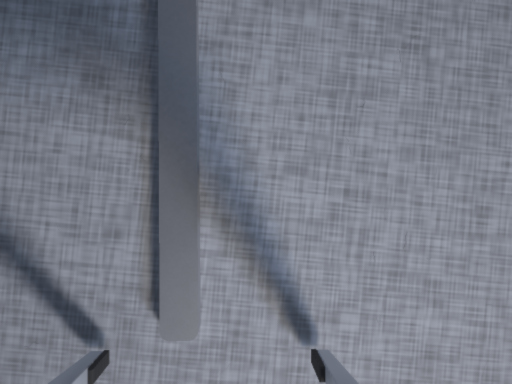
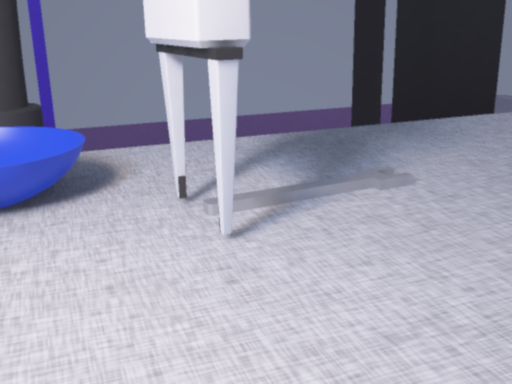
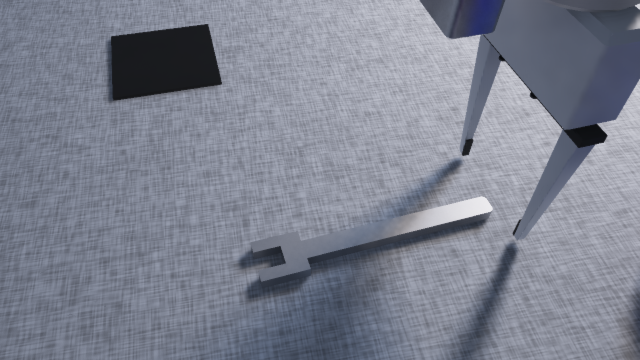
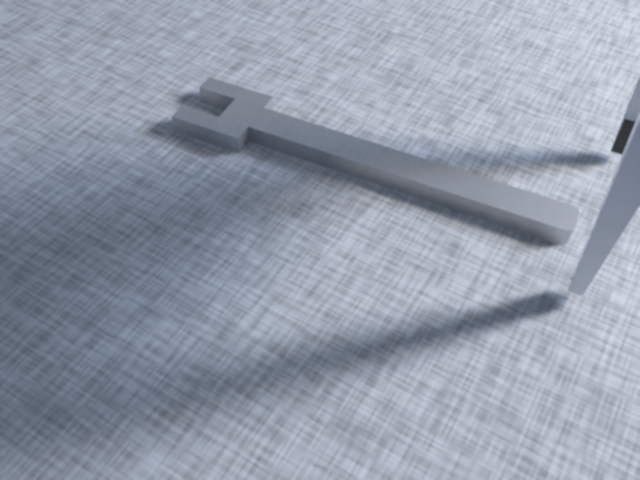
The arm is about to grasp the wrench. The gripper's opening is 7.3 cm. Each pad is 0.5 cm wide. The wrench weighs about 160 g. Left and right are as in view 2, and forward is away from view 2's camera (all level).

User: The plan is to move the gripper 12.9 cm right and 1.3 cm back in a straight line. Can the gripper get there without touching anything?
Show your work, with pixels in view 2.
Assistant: Path of the gripper's tip: [201, 213] to [409, 216]
Height above the table: 0.5 cm to 0.5 cm
After 3.6 cm, a finger hits the wrench at [237, 193].
Answer: No
